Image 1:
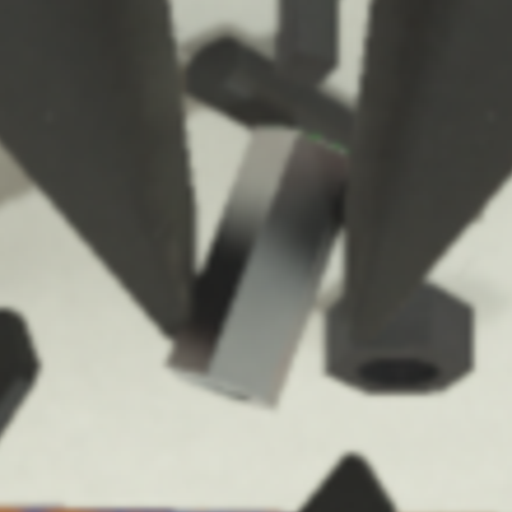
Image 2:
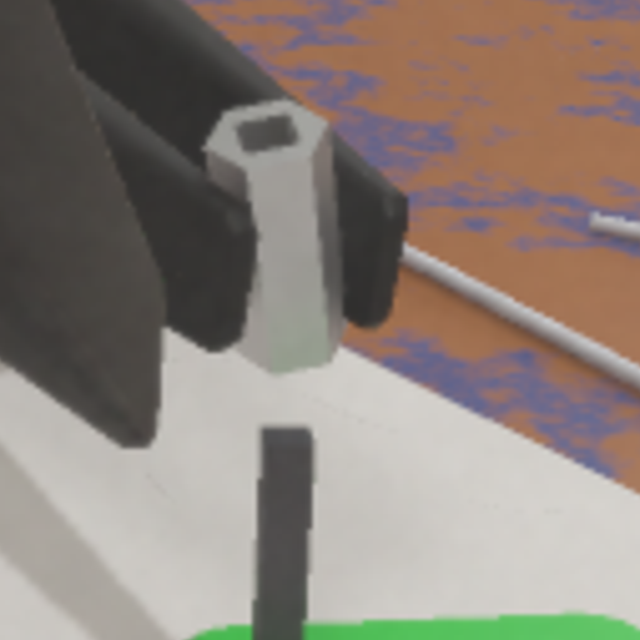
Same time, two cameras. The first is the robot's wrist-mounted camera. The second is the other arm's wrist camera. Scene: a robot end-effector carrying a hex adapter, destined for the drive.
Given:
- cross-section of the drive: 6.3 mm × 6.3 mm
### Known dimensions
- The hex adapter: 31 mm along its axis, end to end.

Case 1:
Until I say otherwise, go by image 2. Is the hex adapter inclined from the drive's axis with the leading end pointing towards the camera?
no
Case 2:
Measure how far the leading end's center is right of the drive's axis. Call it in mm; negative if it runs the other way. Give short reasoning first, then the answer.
Leading end at (291, 340), drive at (288, 435)
Gap along the axis ≈ 12.4 mm
Pushed straight on, it lands at (286, 430)
Its miss has a component of 2.1 px left
Scale that way ≈ 7.87 px/mm
Offset = 2.1 / 7.87 = 0.3 mm
Answer: -0.3
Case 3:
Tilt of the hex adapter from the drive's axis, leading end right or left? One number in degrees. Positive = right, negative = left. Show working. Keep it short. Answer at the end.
Leading end at (291, 340)
30 mm back along its center line: (267, 140)
If it were straight, that would be at (305, 106)
The difference has a component of 34.2 px left
At about 8.54 px/mm, that's 34.2 / 8.54 = 4.0 mm
Its rear end leans asin(4.0 / 30) = 8° that way, so its leading end points right
Answer: 8
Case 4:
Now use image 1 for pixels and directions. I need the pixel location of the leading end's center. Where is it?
(308, 151)
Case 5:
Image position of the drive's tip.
(306, 69)
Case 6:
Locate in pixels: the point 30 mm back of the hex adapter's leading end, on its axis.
(223, 381)
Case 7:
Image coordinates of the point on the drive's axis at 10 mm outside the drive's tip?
(303, 139)
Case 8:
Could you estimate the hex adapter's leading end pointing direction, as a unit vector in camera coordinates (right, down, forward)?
[0.34, -0.92, 0.18]
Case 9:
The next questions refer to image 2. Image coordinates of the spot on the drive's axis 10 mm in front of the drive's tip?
(292, 362)
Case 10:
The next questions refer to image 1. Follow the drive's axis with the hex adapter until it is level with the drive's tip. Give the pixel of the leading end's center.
(311, 64)
